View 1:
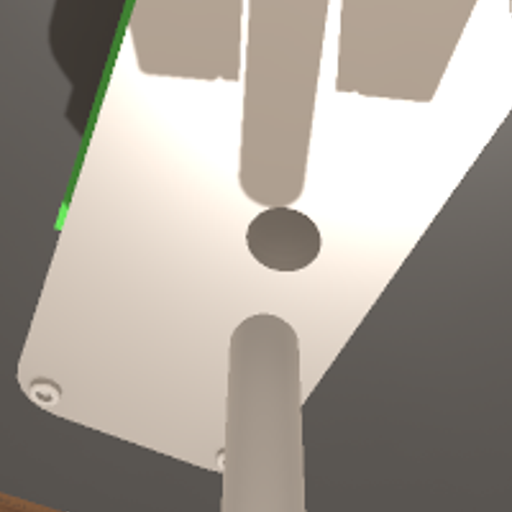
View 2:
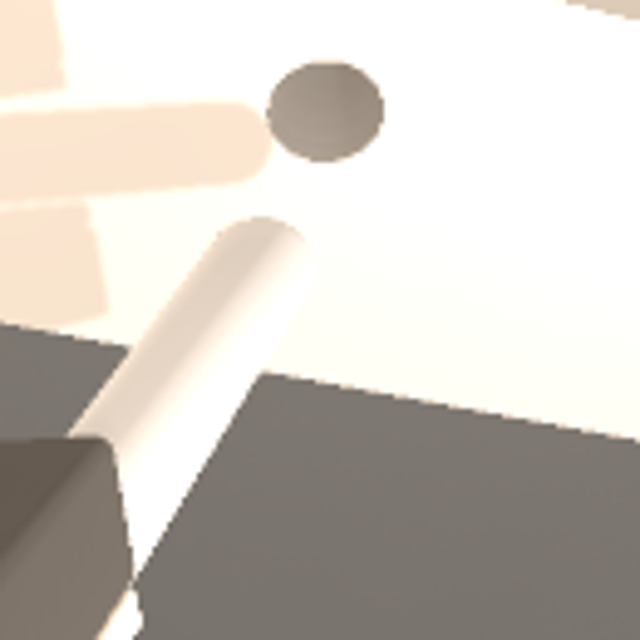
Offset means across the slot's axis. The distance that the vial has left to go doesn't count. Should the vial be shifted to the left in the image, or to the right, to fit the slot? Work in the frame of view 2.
It should be shifted to the right.
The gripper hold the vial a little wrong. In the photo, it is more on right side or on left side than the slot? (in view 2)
Left side
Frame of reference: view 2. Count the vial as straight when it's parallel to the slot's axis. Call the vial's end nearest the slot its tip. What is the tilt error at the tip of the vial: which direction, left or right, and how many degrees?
Right, 12.0°
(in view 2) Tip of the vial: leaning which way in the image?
Right
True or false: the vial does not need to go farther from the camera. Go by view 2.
True
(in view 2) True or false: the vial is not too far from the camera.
False
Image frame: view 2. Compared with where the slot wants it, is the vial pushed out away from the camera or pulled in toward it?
Pushed out
